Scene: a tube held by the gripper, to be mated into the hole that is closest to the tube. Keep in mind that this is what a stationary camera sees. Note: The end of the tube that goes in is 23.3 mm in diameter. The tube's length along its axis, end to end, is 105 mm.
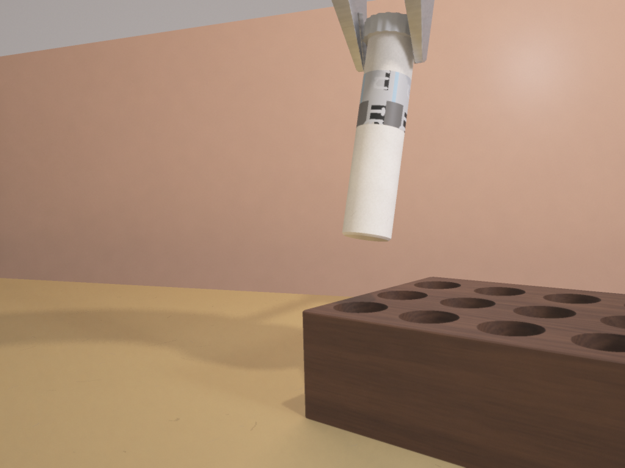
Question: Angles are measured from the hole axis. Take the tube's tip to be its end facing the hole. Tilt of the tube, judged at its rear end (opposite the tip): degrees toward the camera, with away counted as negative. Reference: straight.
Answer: -11°
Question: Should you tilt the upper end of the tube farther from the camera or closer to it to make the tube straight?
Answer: closer
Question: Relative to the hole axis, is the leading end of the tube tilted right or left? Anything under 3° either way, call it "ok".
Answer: Left
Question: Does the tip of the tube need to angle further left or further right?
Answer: Further right
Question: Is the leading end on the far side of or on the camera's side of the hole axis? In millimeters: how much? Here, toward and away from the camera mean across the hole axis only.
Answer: Hard to tell from this view: somewhere between 1.0 mm to the camera's side and 10.0 mm to the far side. I'd look again from closer, or from another side.
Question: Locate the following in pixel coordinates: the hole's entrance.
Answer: (360, 307)
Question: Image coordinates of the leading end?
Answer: (366, 238)
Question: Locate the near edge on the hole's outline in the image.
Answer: (360, 313)
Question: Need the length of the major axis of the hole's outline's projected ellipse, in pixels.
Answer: 55
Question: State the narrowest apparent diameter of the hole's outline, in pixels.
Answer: 11
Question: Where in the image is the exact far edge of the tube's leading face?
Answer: (365, 240)
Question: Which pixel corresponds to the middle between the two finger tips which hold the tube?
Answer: (390, 67)
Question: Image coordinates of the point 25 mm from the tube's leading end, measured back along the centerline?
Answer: (373, 186)
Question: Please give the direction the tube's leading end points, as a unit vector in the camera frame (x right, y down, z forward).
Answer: [-0.14, 0.99, -0.10]
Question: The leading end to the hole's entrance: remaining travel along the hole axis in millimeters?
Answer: 31.7 mm
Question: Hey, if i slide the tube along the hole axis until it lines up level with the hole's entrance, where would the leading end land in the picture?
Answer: (367, 304)
